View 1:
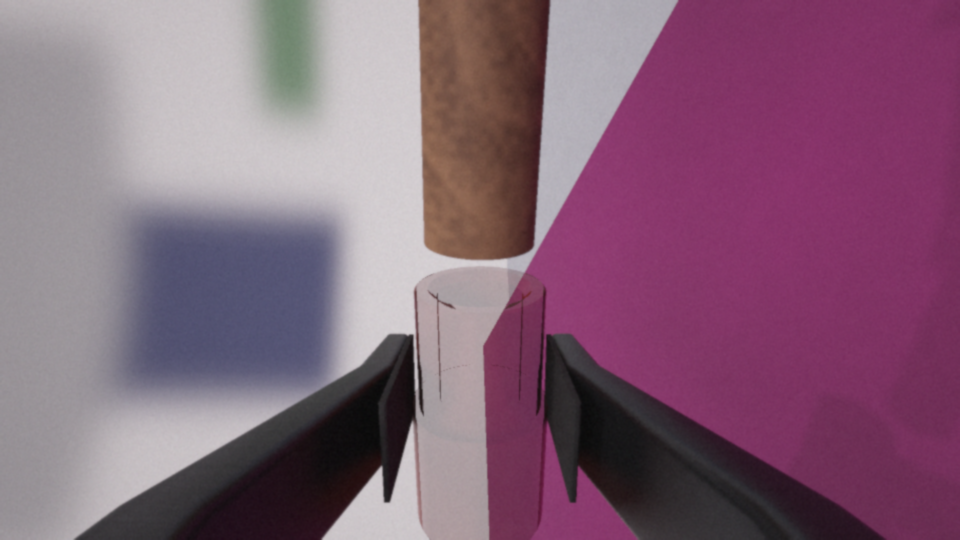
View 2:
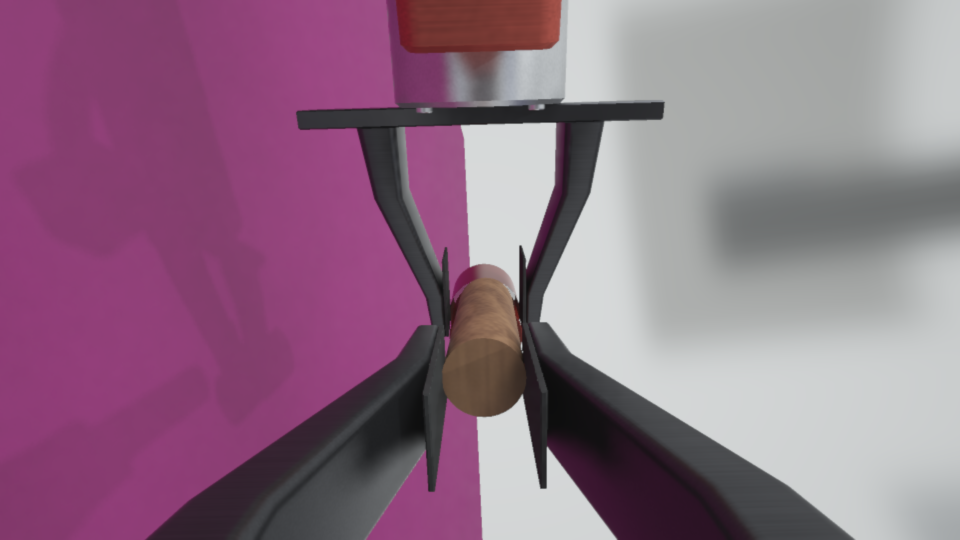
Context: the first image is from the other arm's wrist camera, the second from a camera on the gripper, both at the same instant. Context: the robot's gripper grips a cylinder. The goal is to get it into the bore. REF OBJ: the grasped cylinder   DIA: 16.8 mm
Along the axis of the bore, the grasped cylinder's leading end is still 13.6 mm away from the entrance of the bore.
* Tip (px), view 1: (479, 241)
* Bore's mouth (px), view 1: (480, 286)
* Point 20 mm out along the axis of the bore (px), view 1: (480, 183)
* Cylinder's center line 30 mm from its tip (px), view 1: (483, 19)
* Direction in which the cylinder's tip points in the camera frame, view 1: [-0.02, 0.93, 0.36]
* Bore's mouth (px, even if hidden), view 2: (486, 336)
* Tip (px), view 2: (485, 303)
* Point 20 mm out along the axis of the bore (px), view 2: (487, 360)
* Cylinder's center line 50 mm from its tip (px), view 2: (484, 365)
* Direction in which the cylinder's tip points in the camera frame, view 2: [0.02, -0.19, 0.98]
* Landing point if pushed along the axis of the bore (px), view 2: (485, 291)
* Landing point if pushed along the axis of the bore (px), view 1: (479, 323)
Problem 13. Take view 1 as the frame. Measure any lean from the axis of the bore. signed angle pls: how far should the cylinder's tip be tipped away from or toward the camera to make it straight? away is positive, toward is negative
-2°
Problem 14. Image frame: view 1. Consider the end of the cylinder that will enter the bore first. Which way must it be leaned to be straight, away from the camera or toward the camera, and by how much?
Toward the camera, 2°
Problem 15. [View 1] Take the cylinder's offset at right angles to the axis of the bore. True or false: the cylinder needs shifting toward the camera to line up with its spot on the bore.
False
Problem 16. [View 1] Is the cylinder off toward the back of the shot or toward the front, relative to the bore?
Toward the front
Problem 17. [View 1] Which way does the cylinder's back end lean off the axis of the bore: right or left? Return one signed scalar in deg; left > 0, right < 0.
-1
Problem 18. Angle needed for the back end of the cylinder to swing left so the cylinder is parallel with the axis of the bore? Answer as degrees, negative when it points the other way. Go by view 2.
-1
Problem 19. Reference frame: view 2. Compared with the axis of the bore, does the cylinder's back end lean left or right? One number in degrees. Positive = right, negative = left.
-1
